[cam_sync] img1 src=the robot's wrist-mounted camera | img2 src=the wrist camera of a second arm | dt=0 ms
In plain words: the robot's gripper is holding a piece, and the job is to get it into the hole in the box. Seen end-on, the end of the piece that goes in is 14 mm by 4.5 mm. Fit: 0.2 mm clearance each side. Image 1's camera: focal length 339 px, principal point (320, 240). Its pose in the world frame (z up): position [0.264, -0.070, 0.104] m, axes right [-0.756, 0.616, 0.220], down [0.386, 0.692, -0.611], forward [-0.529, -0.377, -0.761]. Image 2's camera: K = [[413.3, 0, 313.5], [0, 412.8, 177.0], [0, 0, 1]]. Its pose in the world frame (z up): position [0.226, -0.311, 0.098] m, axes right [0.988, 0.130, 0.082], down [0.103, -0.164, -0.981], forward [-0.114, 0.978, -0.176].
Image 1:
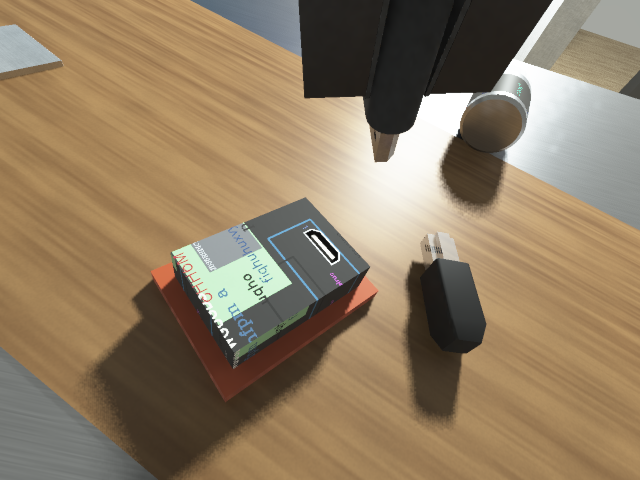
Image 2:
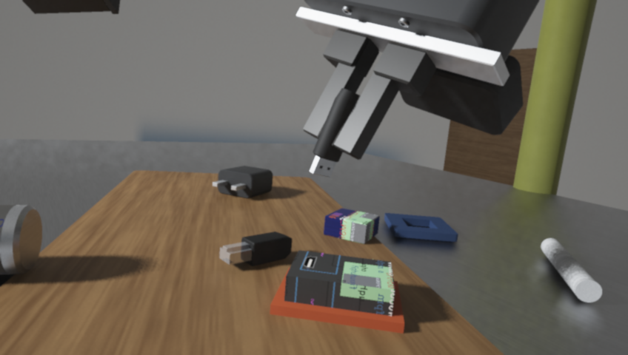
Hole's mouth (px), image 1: (323, 245)
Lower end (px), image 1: (380, 138)
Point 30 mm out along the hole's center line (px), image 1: (349, 177)
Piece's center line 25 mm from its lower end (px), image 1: (405, 26)
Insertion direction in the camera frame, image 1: [-0.22, 0.61, 0.76]
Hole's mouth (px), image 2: (309, 261)
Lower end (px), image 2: (318, 173)
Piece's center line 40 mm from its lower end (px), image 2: (350, 99)
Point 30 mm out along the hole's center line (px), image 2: (314, 205)
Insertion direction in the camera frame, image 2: [-0.08, 0.98, 0.18]
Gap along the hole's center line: 45.5 mm
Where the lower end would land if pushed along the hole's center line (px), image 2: (311, 258)
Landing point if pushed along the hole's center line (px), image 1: (331, 254)
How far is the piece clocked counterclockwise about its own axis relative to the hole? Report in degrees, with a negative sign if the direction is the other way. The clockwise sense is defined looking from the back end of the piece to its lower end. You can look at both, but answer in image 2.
-35.5
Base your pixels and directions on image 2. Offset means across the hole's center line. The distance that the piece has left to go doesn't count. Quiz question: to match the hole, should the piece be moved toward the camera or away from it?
Toward it
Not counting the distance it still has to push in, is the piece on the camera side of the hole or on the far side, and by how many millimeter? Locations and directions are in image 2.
On the far side, 4.3 mm.
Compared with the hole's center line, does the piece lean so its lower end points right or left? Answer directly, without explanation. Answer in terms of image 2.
Left
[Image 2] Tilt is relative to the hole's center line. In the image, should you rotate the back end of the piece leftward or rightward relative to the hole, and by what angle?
Leftward, 17.7°
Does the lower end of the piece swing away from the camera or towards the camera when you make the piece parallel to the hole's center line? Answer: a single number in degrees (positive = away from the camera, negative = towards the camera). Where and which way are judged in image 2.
-0.5
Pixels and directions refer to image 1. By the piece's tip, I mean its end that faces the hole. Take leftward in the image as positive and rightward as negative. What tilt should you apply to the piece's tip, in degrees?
8.2°
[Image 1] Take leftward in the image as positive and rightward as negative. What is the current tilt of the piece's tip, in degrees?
-8.2°
